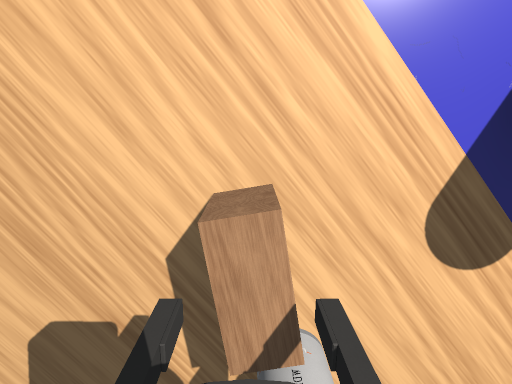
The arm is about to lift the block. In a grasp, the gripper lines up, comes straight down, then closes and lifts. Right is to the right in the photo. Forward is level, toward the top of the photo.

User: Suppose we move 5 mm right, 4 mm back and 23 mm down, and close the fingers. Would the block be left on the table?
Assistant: No

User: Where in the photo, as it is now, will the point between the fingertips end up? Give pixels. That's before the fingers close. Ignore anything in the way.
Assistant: (258, 291)

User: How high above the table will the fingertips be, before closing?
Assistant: 57 mm

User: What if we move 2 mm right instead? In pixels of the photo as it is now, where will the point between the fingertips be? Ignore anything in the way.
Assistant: (253, 309)

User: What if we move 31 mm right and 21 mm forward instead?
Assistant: (317, 267)
